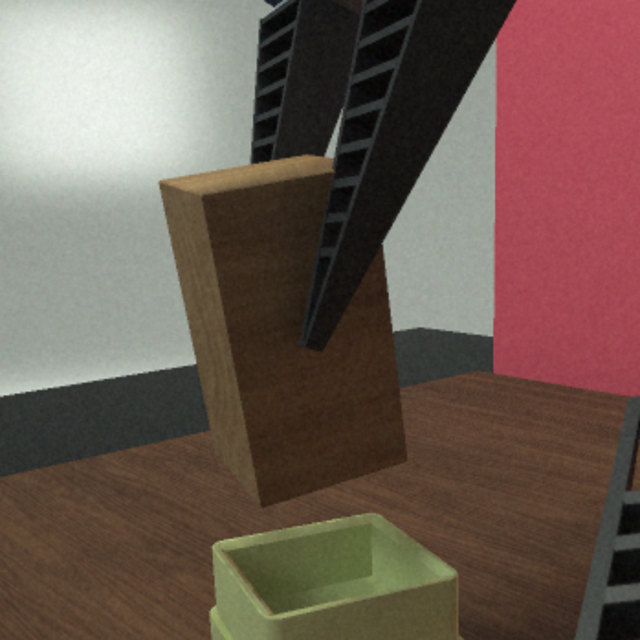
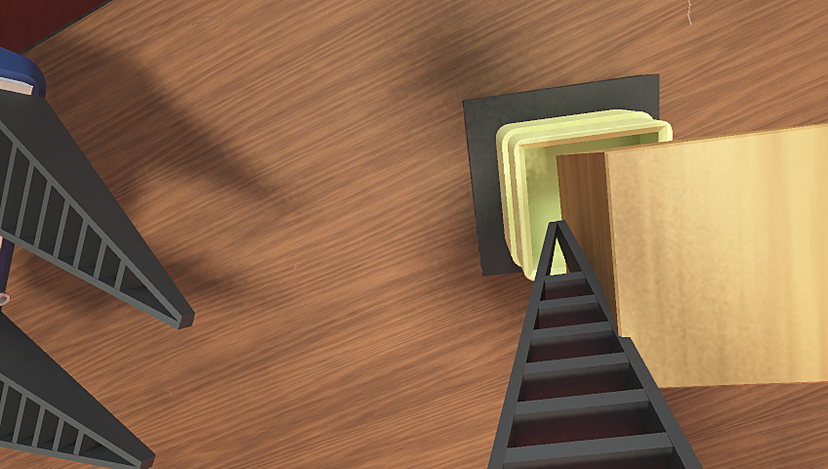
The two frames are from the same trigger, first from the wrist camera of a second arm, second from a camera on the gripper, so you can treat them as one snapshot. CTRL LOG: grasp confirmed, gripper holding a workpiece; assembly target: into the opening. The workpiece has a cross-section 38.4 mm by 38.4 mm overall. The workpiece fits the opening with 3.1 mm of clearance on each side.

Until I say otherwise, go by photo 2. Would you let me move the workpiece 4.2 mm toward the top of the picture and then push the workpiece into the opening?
No. That move goes the wrong way. Swing the workpiece's back end 6° to the right and 8° toward the bottom of the picture, pivoting on its tip. Move the workpiece 4.2 mm toward the bottom of the picture. Then guide it straight in.
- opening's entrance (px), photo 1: [329, 557]
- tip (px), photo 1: [307, 457]
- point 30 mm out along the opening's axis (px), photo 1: [324, 448]
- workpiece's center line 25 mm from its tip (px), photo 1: [292, 366]
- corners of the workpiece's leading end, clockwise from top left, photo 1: [217, 453], [344, 416], [405, 461], [262, 508]
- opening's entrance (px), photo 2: [594, 205]
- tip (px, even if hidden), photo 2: [629, 212]
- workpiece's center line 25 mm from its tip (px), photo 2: [655, 224]
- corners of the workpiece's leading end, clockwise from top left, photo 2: [557, 156], [696, 138], [703, 270], [568, 281]
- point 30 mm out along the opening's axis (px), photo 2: [624, 229]
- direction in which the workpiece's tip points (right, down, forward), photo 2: [0.18, -0.15, 0.97]
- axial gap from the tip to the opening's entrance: 27.6 mm
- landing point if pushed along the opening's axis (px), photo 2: [601, 193]
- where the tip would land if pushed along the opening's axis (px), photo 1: [312, 557]
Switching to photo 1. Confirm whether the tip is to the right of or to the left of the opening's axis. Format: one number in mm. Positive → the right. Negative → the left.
-4.5
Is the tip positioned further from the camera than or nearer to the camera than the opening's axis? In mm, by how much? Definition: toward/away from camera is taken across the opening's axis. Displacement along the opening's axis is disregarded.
0.9 mm further
